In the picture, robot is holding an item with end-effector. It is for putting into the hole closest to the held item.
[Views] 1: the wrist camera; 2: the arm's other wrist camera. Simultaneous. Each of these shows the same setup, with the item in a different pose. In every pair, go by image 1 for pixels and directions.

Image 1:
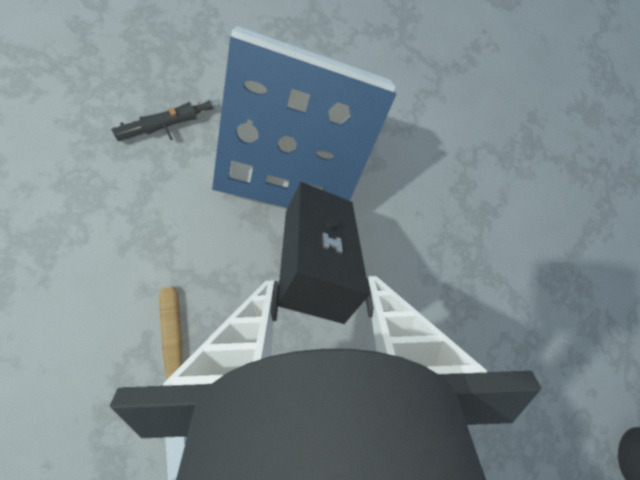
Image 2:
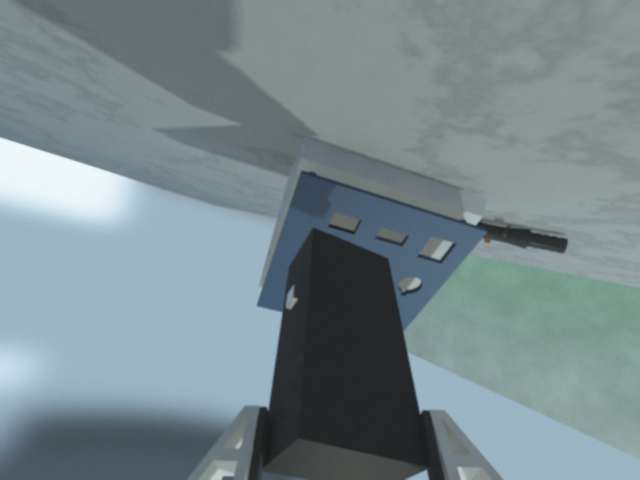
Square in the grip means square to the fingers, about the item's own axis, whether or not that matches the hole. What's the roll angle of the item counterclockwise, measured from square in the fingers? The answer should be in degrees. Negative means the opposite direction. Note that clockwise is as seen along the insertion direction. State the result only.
-27
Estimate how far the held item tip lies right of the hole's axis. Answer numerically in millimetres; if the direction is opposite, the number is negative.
3.2
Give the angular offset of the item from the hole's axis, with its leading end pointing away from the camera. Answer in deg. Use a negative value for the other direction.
0
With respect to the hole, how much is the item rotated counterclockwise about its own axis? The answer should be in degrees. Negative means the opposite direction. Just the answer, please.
-8
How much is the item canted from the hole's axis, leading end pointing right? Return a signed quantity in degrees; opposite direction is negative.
0
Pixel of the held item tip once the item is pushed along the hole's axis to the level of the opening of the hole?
[318, 187]
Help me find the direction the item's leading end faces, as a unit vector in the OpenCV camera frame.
[-0.03, -0.64, 0.77]

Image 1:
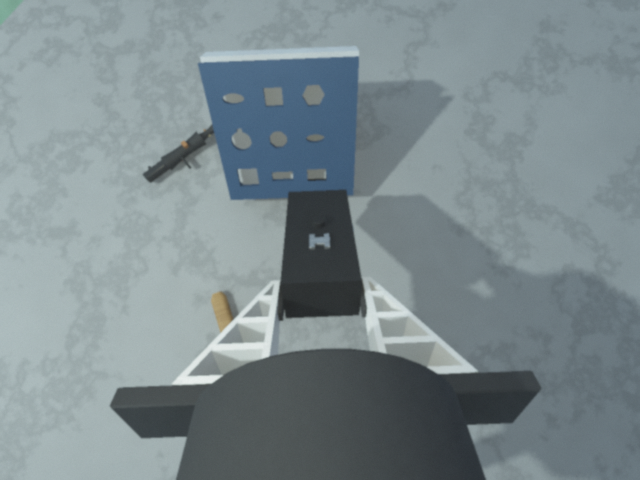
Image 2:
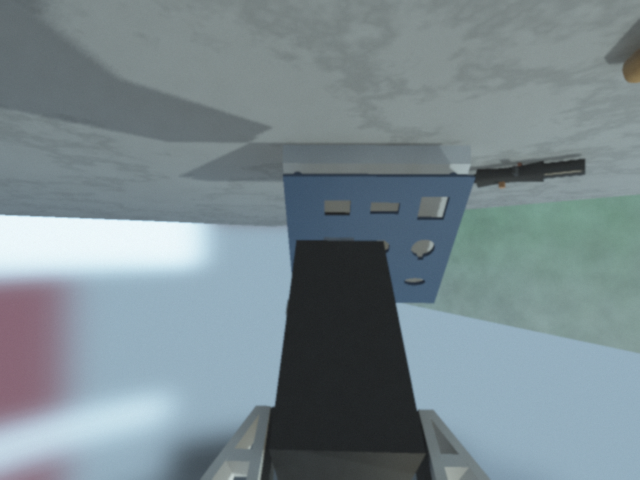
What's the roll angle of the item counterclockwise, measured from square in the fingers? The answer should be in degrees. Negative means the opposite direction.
0
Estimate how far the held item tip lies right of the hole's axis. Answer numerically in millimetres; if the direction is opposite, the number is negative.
0.0
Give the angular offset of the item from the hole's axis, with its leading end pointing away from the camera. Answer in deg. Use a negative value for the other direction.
0
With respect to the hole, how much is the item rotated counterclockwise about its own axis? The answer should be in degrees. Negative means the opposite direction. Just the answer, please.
0
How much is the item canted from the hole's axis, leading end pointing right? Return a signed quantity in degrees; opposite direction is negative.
0
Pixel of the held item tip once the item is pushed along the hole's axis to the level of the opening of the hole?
[316, 175]
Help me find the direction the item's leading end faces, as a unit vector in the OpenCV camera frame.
[-0.03, -0.64, 0.77]
